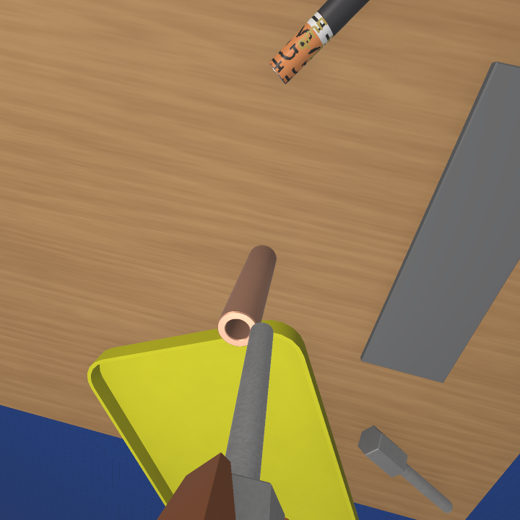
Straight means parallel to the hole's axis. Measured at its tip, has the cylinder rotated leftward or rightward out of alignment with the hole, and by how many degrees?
Leftward, 3°

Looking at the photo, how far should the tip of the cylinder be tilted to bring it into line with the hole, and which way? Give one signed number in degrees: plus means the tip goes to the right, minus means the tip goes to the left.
3°

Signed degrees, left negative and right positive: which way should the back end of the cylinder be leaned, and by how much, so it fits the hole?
-3°

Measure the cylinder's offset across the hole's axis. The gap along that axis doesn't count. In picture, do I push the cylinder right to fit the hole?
No

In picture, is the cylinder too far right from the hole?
Yes

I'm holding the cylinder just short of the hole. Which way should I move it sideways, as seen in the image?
Left.

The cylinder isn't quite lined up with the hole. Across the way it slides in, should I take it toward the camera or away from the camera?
away

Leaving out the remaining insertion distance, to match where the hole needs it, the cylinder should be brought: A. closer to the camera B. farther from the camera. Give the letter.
B
